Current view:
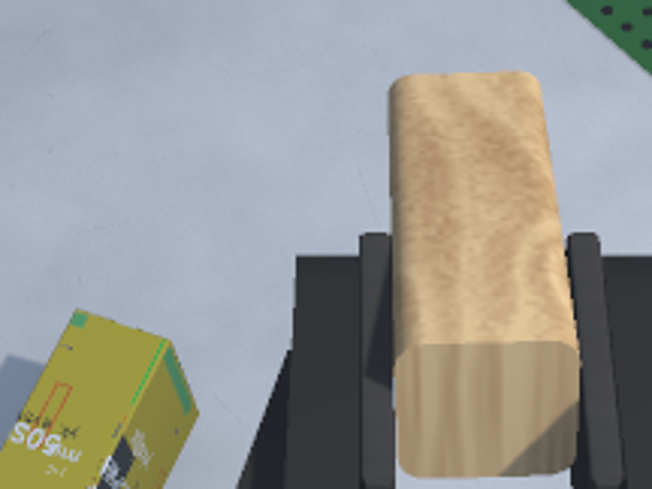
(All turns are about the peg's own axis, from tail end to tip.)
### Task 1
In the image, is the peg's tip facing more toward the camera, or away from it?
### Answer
away

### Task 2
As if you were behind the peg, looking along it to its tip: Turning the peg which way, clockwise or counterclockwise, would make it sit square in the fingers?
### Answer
clockwise

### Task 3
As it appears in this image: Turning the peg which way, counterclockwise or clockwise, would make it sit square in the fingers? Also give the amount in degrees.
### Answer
clockwise, 2°

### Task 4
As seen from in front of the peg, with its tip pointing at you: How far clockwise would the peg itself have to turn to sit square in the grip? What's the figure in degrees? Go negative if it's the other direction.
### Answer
-2

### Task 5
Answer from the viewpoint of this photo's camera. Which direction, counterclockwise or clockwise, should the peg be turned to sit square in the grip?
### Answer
clockwise
